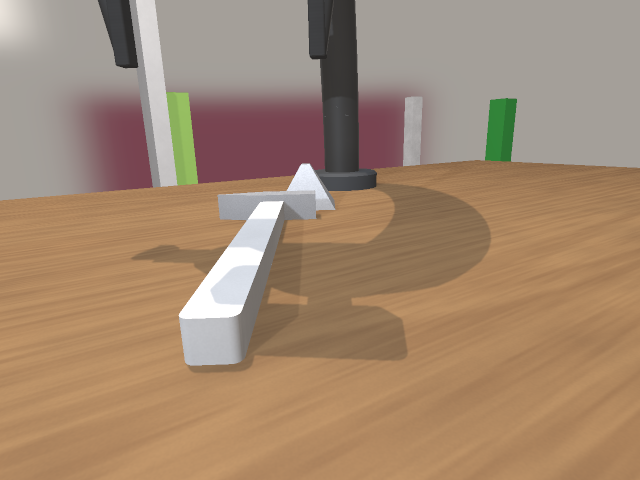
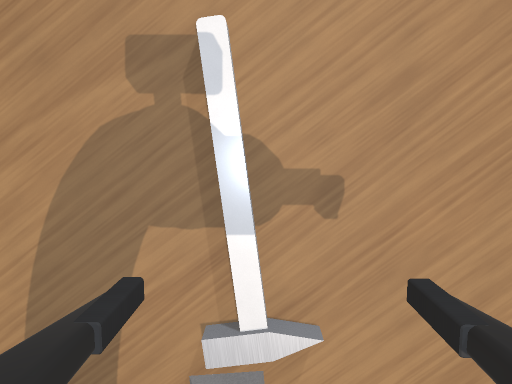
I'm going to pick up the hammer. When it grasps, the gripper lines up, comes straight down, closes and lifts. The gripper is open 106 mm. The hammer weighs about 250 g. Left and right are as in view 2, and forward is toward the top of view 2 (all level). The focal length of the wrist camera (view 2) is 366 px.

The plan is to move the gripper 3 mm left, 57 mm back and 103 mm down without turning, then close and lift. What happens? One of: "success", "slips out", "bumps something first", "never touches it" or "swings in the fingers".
success

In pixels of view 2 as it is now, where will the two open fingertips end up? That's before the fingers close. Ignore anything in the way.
(189, 312) and (340, 313)

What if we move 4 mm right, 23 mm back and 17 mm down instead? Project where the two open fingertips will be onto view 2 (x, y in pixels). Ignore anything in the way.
(166, 322) and (398, 324)

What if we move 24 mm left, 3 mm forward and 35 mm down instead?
(118, 256) and (330, 257)

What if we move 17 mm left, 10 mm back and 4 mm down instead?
(108, 307) and (360, 309)

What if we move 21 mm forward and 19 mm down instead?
(156, 227) and (392, 228)
